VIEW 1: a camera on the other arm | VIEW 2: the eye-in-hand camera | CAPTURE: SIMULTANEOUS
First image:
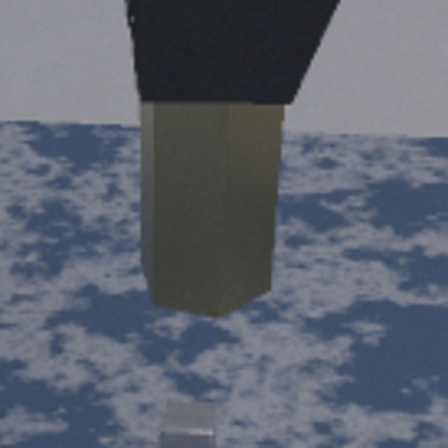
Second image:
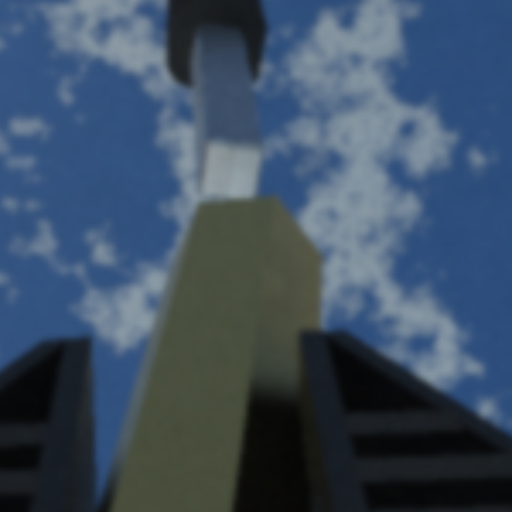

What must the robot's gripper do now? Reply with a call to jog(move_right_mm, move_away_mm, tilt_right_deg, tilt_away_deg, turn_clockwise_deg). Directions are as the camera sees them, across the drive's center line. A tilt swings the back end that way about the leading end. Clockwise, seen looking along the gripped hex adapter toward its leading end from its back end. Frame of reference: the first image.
jog(-1.3, -0.8, 0, 8, -13)
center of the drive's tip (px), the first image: [188, 414]
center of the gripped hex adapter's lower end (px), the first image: [204, 279]
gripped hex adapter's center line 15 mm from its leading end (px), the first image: [209, 153]
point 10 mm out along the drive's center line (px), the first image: [190, 337]
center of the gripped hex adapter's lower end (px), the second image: [246, 261]
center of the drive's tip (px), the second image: [230, 172]
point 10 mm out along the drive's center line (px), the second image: [235, 215]
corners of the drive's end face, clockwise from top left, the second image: [209, 144], [260, 152], [251, 200], [201, 193]
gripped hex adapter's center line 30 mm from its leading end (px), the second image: [210, 465]
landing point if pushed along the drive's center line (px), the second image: [237, 184]
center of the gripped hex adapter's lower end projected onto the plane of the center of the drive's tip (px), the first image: [199, 411]
